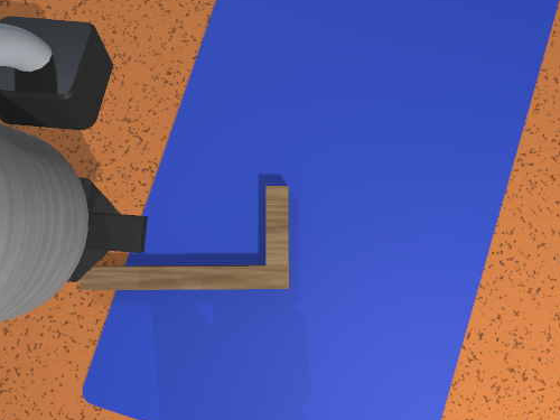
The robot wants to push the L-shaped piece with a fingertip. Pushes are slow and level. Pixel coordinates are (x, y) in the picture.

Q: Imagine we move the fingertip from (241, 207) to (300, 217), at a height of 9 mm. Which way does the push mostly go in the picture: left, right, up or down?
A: right

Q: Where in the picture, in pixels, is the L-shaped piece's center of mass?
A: (212, 262)

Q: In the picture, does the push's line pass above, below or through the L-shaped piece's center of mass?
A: Above it

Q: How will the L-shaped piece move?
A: It slides, and turns clockwise by about 15° (seen from above).
